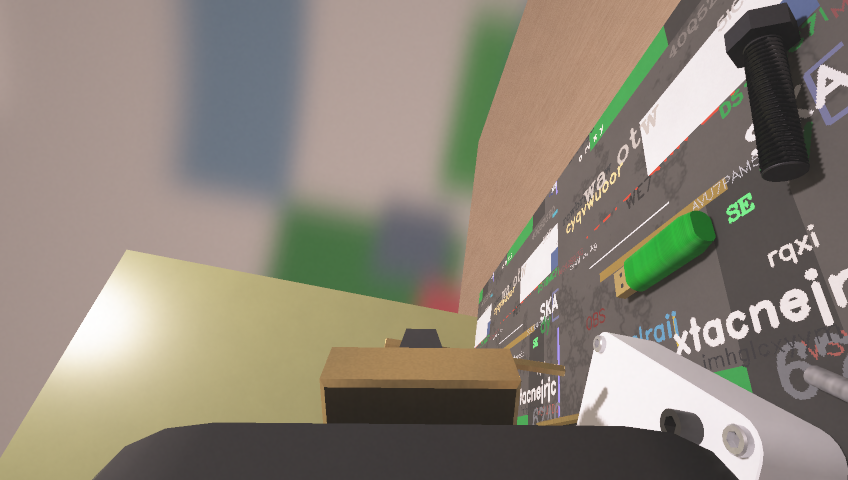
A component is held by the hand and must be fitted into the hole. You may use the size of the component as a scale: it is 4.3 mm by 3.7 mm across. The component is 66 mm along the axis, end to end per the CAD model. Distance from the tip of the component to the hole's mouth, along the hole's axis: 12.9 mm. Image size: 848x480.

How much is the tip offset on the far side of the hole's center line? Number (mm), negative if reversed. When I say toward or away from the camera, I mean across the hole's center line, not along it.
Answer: 38
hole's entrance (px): (669, 424)
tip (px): (563, 370)
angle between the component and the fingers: 91°
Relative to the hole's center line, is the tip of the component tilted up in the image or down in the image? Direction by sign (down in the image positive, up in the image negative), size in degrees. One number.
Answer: -2
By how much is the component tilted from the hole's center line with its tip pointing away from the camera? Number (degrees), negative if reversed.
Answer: -1
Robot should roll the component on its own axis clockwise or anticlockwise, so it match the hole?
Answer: anticlockwise
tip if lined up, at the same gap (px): (622, 415)
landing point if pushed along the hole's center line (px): (597, 377)
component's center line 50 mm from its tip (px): (428, 349)
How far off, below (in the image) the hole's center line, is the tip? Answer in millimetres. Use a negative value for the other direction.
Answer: -10
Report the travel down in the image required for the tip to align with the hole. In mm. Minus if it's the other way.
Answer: 10
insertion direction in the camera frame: [0.98, 0.19, 0.03]
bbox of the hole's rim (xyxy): [664, 416, 675, 433]
